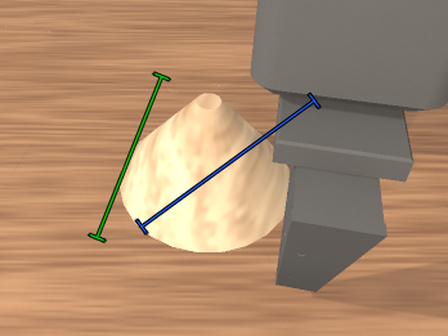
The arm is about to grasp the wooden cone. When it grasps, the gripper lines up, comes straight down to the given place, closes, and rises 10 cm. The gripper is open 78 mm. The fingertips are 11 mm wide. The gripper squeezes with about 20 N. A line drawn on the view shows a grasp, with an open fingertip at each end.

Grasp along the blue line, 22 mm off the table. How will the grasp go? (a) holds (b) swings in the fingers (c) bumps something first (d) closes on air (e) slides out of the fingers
e
